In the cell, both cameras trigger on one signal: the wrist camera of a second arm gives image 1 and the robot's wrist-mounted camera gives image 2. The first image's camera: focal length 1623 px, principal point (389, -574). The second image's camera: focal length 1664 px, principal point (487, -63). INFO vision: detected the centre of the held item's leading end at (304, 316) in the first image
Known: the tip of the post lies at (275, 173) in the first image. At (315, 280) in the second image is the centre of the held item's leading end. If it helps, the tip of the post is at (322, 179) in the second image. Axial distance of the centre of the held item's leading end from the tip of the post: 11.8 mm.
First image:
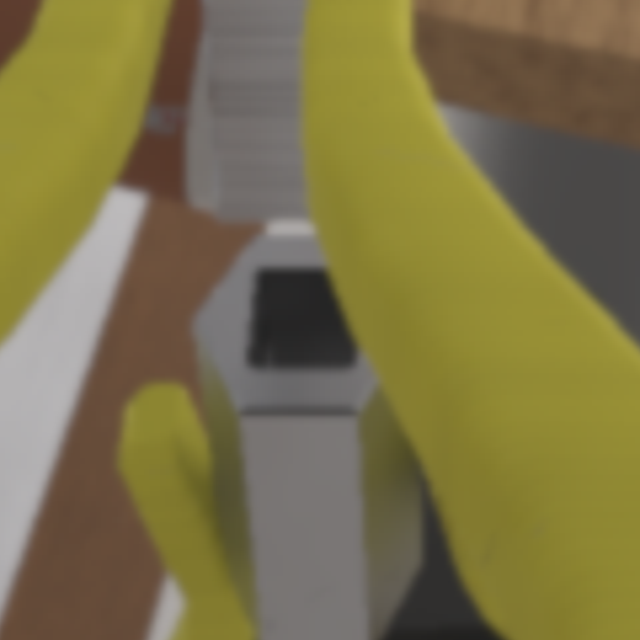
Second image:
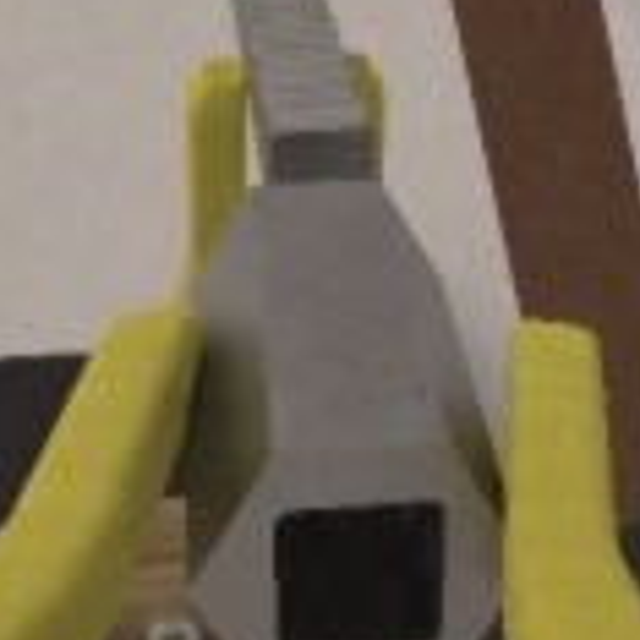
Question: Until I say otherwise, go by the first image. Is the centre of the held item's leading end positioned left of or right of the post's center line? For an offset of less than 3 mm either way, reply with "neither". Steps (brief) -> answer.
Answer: Leading end at (304, 316), post at (275, 173)
Gap along the axis ≈ 11.8 mm
Pushed straight on, it lands at (302, 184)
Its miss has a component of 27.0 px right
Scale that way ≈ 17.26 px/mm
Offset = 27.0 / 17.26 = 1.6 mm
=> neither
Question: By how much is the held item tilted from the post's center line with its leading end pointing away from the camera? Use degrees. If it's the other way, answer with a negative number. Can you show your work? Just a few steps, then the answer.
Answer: Leading end at (304, 316)
20 mm back along its center line: (318, 511)
If it were straight, that would be at (308, 511)
The difference has a component of 1.3 px towards the camera
At about 15.65 px/mm, that's 1.3 / 15.65 = 0.1 mm
Its tail end leans asin(0.1 / 20) = 0° that way
=> 0
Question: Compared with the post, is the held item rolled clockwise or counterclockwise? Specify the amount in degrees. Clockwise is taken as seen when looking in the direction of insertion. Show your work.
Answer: Across its leading end, its midline runs from (200, 316) to (409, 316)
Matched to the post, that would run from (200, 316) to (409, 316)
So it's rolled about 0°
=> 0°
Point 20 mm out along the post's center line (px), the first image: (281, 389)
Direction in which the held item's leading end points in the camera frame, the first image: [-0.02, -0.89, -0.45]
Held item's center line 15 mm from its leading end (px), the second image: (338, 432)
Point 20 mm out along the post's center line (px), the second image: (364, 341)
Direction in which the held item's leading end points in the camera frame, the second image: [-0.17, -0.27, 0.95]
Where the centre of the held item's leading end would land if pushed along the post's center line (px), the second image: (295, 191)
